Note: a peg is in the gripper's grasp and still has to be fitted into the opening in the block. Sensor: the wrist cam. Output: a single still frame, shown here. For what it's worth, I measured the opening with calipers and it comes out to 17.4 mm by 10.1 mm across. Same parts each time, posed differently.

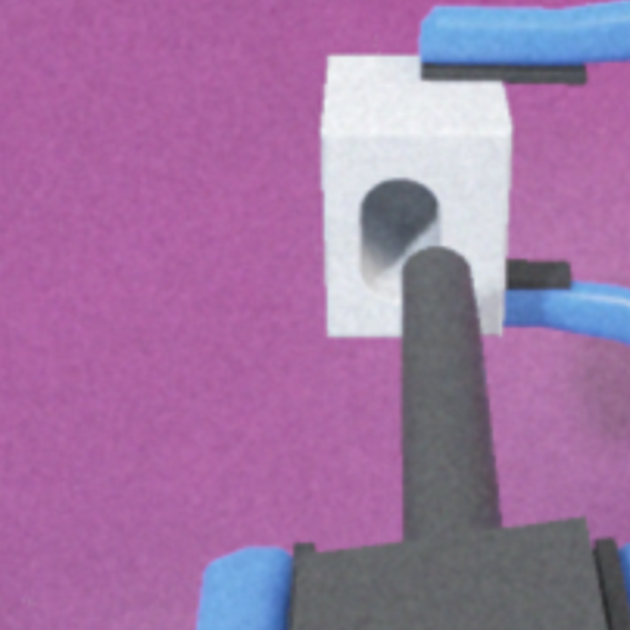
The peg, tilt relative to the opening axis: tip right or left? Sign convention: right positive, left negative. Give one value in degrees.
0
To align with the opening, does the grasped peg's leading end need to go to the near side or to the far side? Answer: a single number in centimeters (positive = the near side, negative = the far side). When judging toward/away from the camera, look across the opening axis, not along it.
-0.1

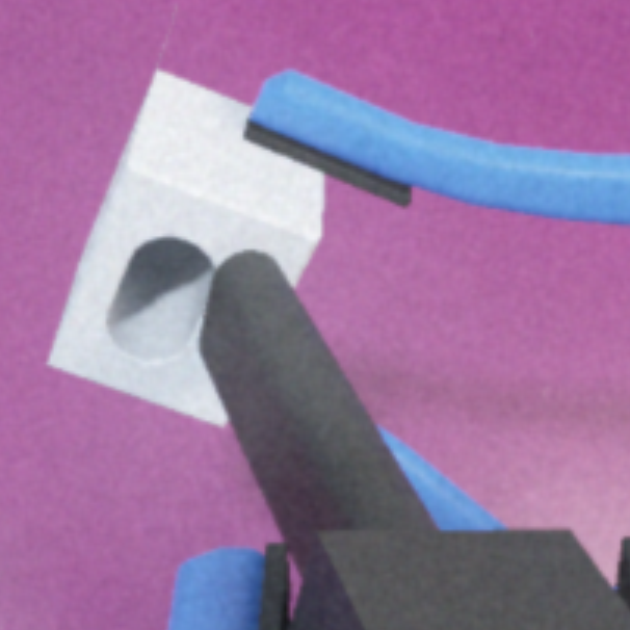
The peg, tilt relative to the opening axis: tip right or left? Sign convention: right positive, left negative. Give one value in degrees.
-18
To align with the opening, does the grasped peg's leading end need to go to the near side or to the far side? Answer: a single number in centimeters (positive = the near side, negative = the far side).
-0.2

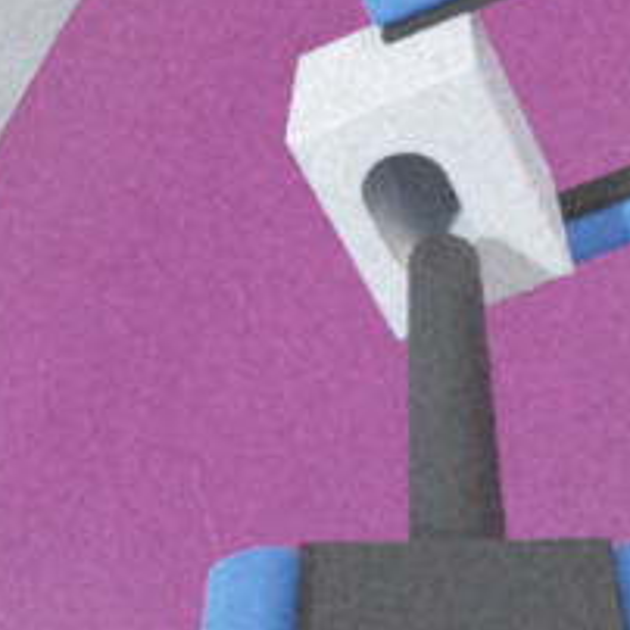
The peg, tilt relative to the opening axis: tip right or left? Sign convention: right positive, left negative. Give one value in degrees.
1
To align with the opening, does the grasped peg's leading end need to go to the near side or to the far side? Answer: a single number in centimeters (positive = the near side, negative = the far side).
0.6

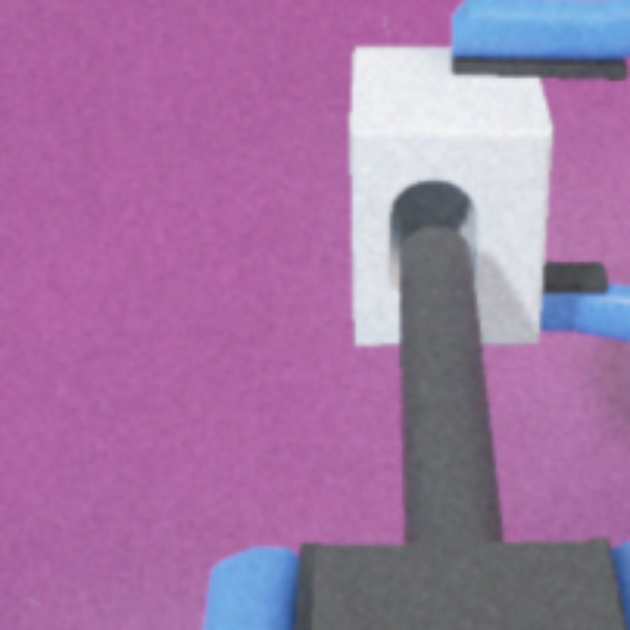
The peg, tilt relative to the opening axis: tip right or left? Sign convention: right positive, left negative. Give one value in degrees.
0
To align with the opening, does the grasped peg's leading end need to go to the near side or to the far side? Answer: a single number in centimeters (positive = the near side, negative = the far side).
0.0

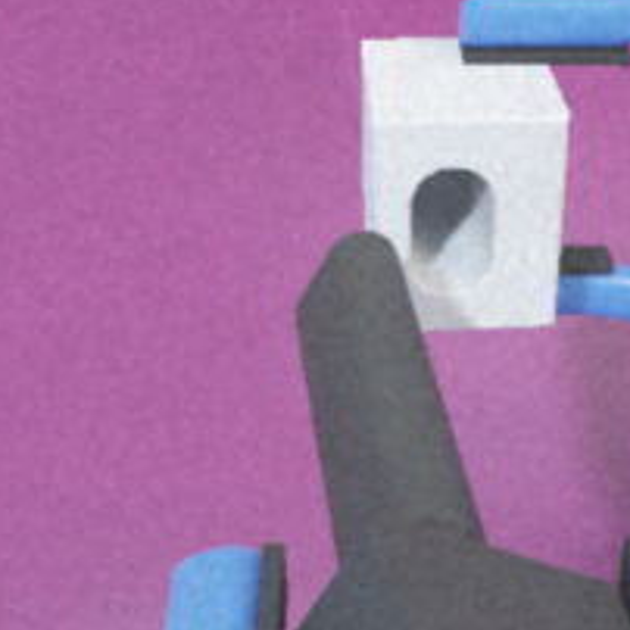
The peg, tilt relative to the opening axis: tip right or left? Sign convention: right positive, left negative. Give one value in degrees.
-5
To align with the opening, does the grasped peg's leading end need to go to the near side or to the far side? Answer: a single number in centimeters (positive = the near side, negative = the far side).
-0.2

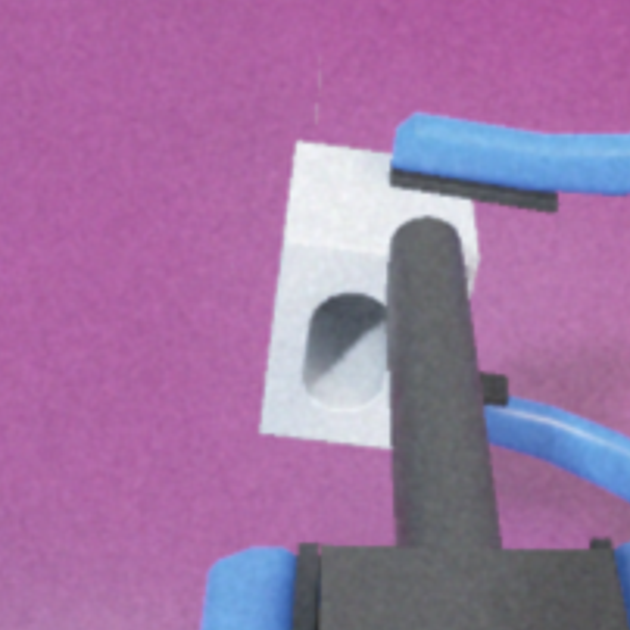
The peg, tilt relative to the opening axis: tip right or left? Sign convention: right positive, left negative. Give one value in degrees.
-1
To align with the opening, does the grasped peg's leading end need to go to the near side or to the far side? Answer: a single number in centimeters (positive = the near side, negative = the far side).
-1.5

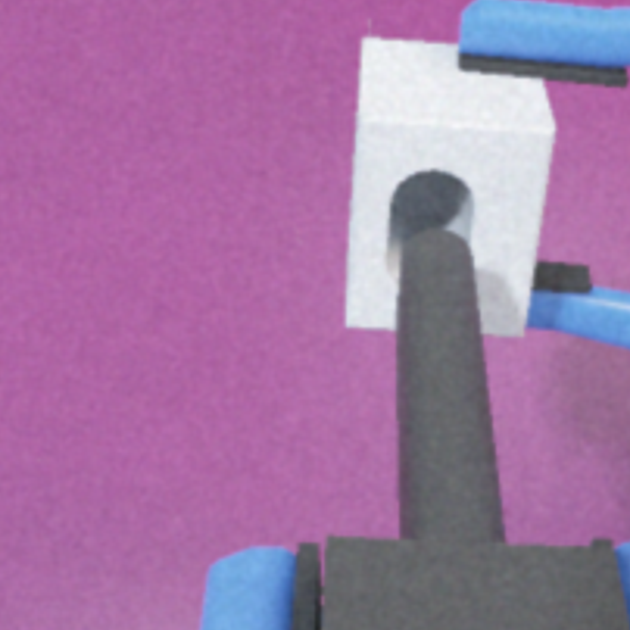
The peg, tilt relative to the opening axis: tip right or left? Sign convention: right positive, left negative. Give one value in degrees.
0
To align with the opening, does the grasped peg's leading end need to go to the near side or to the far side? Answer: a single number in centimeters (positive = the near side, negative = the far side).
-0.1

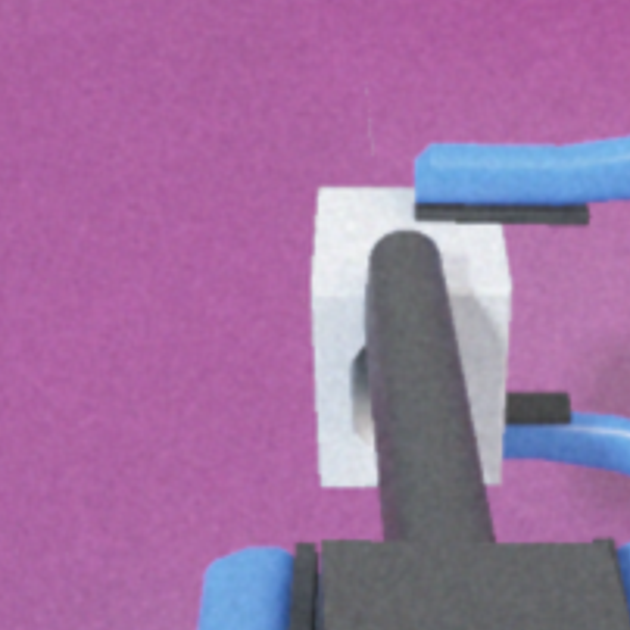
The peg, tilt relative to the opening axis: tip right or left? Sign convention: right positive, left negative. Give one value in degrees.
-3
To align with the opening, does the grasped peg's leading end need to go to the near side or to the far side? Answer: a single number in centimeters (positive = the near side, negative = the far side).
-1.6
